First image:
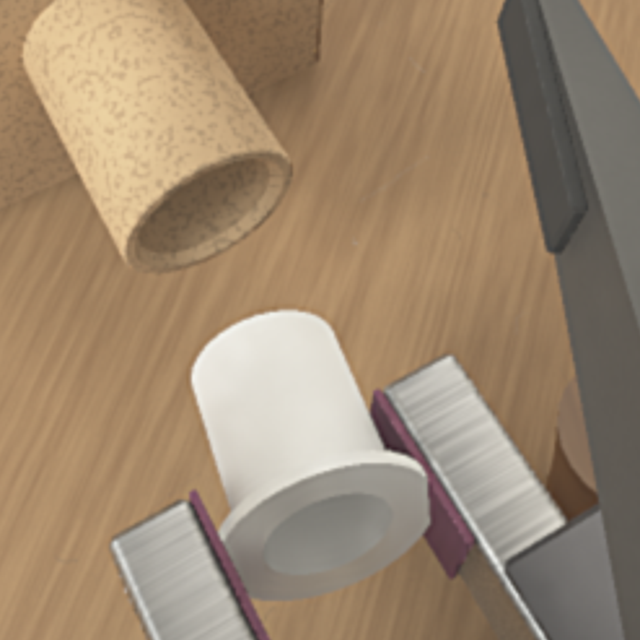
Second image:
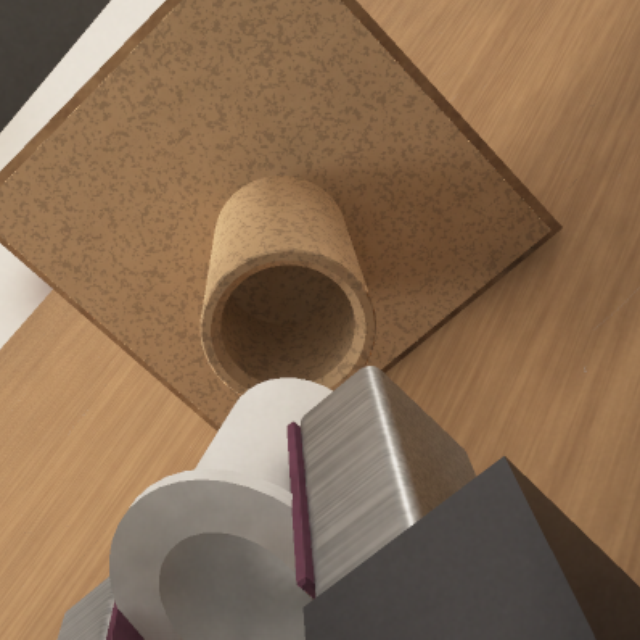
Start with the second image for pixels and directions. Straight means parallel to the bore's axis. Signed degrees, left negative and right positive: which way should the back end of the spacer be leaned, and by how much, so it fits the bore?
+18°
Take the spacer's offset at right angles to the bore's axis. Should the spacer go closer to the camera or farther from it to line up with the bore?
Closer
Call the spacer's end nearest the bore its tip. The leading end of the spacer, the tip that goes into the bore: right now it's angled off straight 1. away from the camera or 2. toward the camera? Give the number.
1
